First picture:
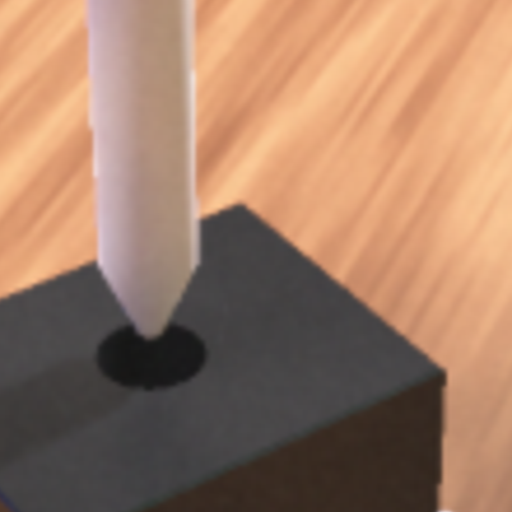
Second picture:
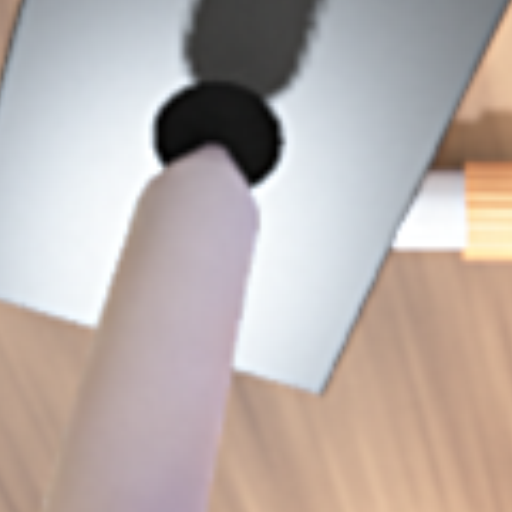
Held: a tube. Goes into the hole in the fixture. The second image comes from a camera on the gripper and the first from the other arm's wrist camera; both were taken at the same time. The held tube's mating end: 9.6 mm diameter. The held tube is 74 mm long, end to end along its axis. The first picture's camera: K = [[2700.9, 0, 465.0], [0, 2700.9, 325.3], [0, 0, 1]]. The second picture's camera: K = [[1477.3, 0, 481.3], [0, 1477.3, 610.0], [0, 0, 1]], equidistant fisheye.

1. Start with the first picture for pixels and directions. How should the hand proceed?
It's lined up and straight, so slide it straight in.
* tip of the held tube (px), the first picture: (150, 330)
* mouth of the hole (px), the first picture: (151, 355)
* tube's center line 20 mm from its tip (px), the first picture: (144, 163)
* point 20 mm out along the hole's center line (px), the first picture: (145, 190)
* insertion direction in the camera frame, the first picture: [-0.04, 0.79, 0.61]
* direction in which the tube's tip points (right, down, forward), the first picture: [-0.05, 0.79, 0.61]
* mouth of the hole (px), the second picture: (217, 139)
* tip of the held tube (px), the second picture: (212, 159)
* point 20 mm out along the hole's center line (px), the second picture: (181, 279)
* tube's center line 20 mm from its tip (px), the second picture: (174, 305)
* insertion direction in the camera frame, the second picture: [-0.01, -0.74, 0.67]
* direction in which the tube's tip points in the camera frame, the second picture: [-0.01, -0.74, 0.67]
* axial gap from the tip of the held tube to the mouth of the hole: 3.1 mm
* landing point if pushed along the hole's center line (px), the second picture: (217, 139)
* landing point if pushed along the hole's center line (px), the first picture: (151, 354)
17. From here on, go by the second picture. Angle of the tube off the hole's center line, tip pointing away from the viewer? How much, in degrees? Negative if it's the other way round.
0
